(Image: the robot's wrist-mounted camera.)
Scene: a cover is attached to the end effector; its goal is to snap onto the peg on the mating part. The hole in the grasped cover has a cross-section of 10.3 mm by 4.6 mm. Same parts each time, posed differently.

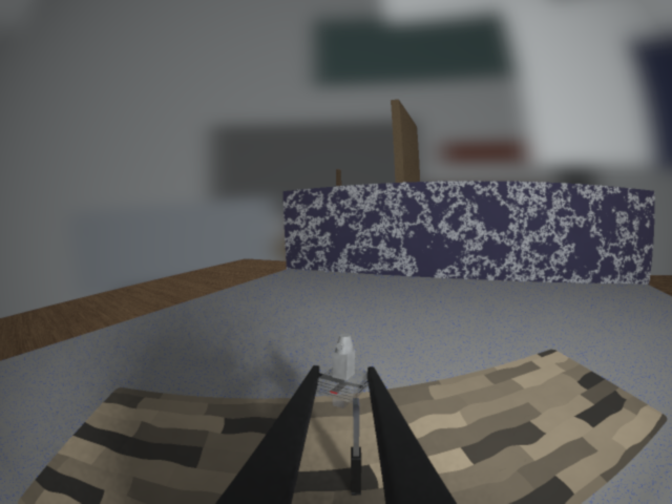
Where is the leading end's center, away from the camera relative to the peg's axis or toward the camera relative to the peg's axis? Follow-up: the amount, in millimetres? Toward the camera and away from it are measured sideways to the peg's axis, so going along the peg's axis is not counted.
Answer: Toward, 2.5 mm
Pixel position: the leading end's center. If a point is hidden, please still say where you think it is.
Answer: (342, 402)
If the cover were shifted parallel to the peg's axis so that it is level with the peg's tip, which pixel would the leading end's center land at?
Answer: (342, 403)

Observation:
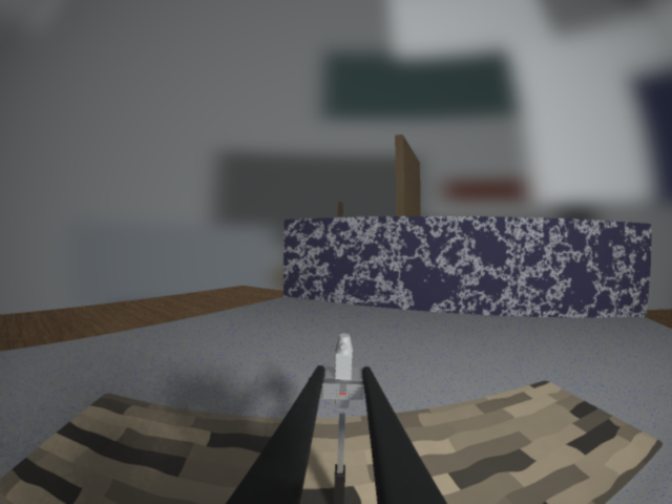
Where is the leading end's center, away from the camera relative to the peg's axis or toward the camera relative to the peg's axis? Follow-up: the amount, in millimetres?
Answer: 0.0 mm
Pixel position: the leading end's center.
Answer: (342, 402)
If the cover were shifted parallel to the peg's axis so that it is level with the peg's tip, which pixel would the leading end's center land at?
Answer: (342, 416)

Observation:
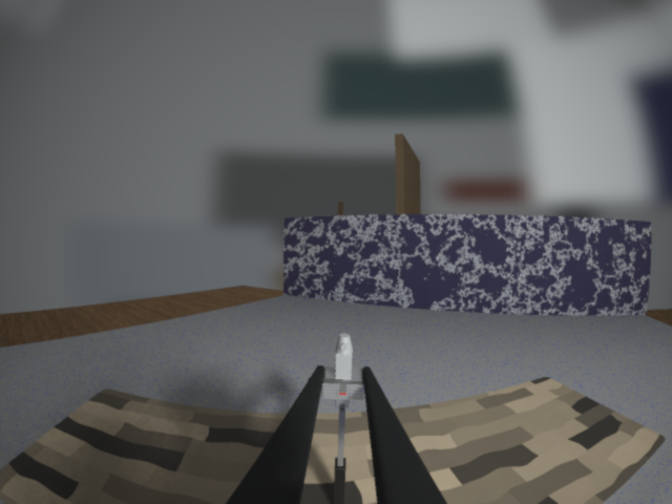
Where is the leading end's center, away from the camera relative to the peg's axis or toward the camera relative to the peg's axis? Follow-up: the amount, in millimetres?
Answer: 0.0 mm
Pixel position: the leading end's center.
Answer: (342, 402)
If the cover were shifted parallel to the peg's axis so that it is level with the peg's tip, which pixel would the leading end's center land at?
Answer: (342, 406)

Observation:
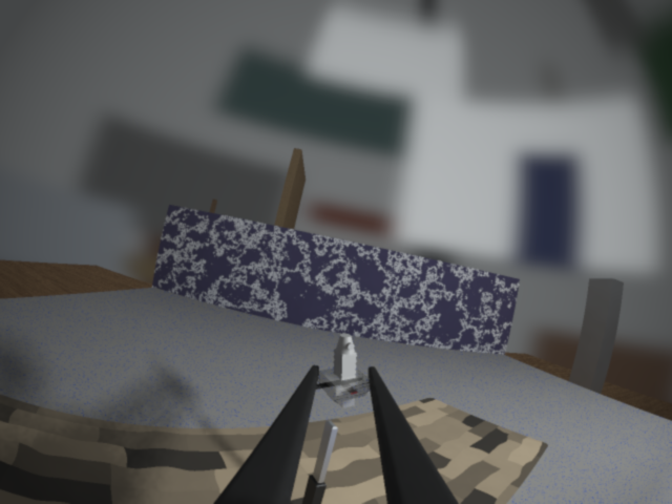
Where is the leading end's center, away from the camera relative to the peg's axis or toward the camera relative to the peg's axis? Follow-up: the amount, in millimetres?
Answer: Away, 3.3 mm
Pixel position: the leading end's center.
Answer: (343, 402)
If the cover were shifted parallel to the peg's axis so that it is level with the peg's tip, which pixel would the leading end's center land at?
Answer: (338, 422)

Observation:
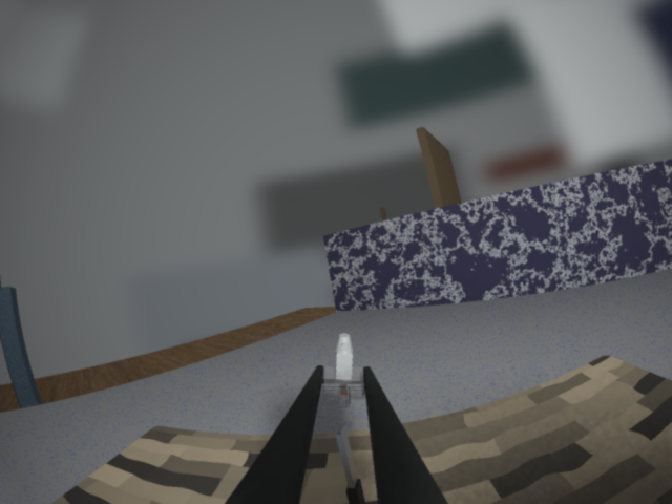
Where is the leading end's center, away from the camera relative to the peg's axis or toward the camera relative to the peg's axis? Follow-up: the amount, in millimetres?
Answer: Away, 12.7 mm
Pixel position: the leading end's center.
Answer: (342, 402)
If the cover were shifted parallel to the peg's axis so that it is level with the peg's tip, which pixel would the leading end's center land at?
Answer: (345, 417)

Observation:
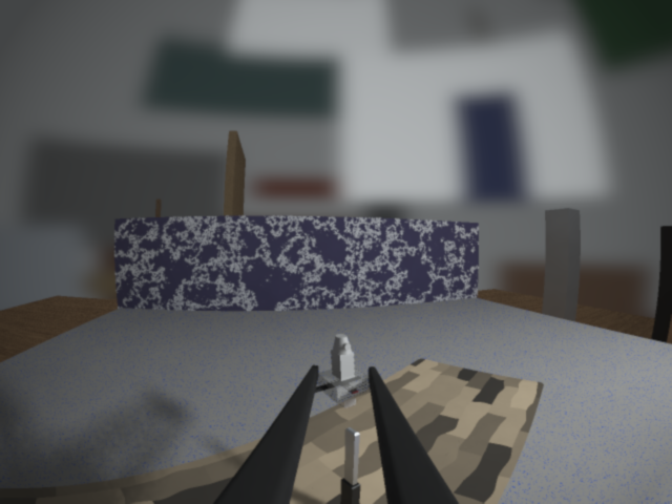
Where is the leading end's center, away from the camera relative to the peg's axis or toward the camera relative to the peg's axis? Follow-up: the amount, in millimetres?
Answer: Away, 5.8 mm
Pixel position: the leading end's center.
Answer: (344, 402)
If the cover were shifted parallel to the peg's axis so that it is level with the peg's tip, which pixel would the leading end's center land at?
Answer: (344, 425)

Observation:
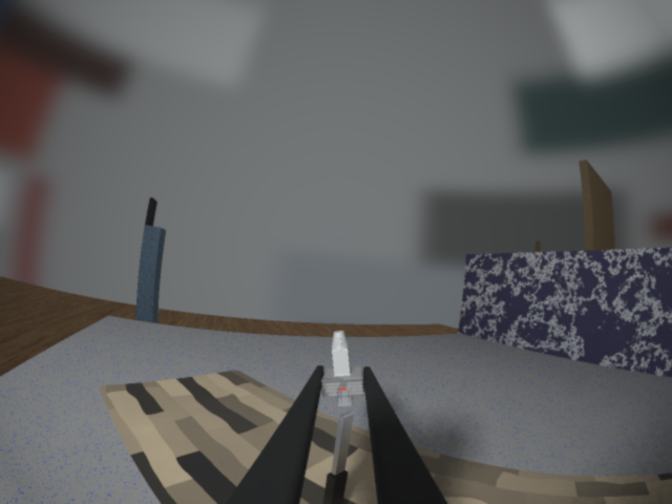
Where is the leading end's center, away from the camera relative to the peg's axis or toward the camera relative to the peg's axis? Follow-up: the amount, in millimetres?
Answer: Toward, 1.5 mm
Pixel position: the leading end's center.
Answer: (345, 402)
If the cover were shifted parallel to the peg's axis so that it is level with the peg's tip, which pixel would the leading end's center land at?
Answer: (344, 414)

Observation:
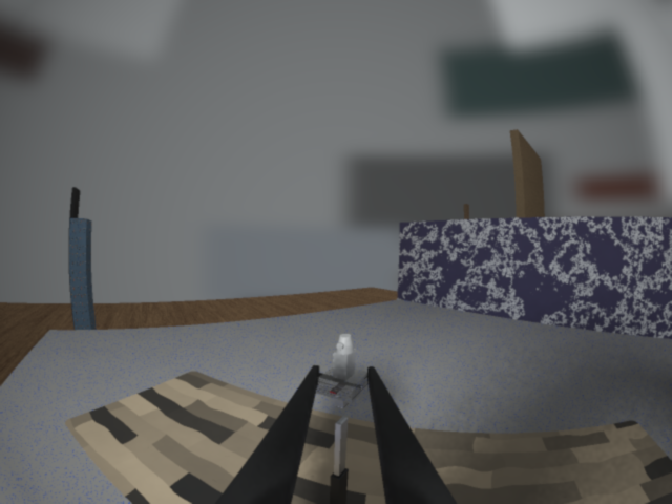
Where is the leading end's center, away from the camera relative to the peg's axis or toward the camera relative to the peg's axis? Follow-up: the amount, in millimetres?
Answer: 0.0 mm
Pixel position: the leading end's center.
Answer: (342, 402)
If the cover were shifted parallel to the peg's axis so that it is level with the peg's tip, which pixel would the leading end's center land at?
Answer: (341, 419)
